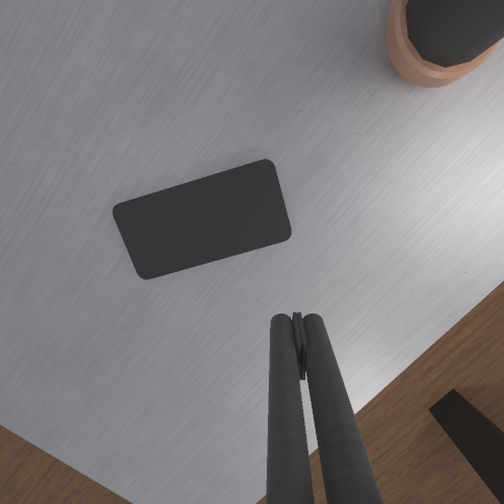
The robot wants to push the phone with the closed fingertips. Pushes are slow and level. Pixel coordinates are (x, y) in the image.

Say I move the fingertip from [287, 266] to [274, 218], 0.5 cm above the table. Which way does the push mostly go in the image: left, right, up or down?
up

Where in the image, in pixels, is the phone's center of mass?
[203, 222]

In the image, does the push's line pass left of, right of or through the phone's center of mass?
Right of it

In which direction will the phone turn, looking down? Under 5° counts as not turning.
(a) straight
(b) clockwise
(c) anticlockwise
c
